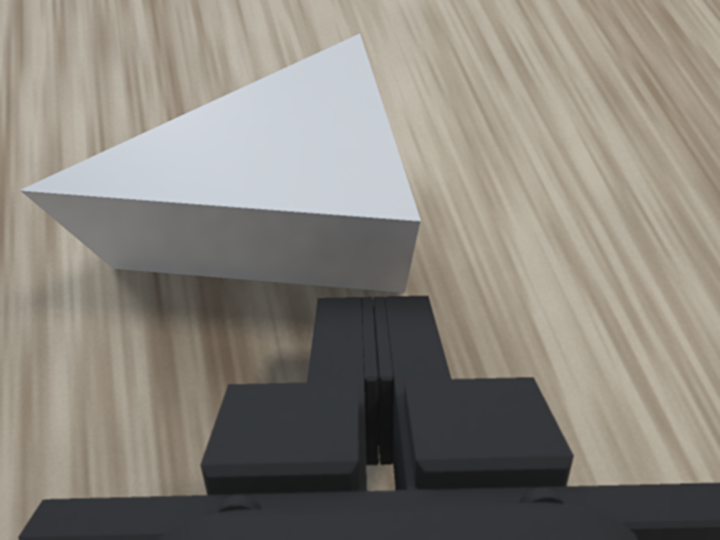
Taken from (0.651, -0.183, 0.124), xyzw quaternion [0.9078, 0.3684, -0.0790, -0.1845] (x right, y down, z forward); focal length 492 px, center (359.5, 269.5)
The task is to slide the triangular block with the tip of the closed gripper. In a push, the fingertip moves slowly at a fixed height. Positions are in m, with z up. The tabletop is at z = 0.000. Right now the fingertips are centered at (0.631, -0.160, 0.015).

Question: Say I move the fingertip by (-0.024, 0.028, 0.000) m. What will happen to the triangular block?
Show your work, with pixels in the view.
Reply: The push goes from (373, 335) to (379, 195).
In the view, it goes mostly up.
The center of mass is at (284, 192). Projected to the push's height, it's at (286, 202).
The push's line passes right of the center of mass.
Pushing up, right of the center of mass, turns it counterclockwise.
Answer: It slides, and turns counterclockwise by about 35° (seen from above).
